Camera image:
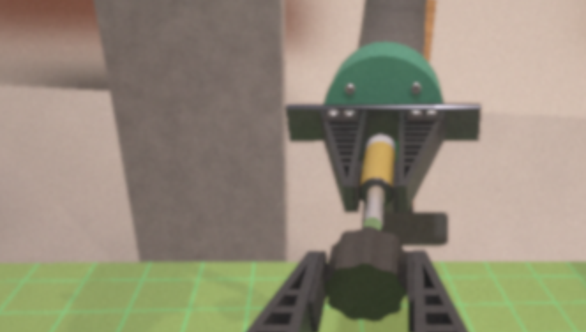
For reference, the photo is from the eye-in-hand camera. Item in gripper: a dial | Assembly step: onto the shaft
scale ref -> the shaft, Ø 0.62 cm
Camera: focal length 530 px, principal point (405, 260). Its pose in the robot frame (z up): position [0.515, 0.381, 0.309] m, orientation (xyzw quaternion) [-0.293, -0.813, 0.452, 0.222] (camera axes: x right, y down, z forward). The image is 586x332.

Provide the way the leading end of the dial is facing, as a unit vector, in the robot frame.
[-0.67, -0.71, 0.21]
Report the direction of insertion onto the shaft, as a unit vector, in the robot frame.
[-0.68, -0.73, 0.04]
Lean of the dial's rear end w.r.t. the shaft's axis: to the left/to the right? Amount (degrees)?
0°
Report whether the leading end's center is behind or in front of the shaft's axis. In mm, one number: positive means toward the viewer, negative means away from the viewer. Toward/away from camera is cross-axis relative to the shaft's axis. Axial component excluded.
2.6
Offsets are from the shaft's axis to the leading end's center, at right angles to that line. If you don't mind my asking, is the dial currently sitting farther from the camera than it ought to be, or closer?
closer
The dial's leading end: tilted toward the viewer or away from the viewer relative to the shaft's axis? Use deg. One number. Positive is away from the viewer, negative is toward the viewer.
-10
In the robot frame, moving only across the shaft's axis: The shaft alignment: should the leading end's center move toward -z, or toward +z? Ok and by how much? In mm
-z, 2.6 mm
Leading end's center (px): (369, 256)
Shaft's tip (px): (372, 225)
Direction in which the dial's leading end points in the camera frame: [0.03, -0.67, 0.74]
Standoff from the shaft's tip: 24.8 mm
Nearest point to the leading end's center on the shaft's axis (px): (368, 263)
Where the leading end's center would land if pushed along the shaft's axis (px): (373, 218)
